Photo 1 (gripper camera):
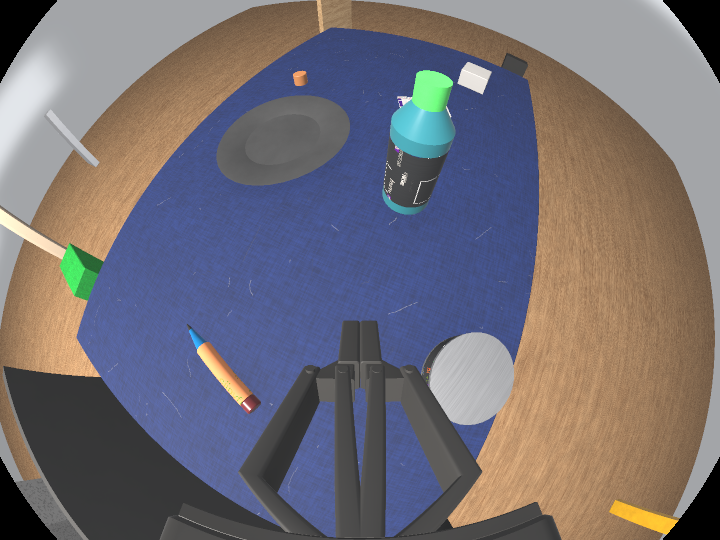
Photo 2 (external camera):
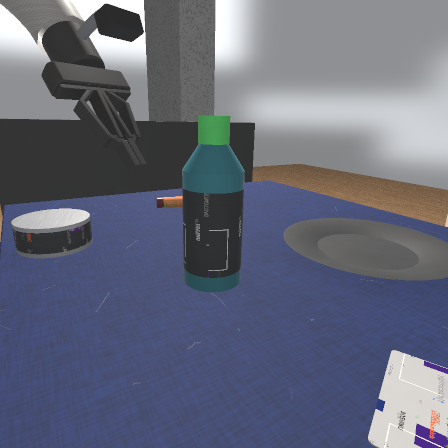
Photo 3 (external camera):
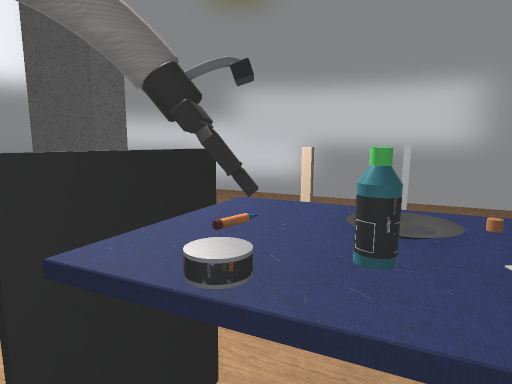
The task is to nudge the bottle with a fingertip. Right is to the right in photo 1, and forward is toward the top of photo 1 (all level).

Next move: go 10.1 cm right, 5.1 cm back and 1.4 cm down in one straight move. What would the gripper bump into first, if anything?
Nothing
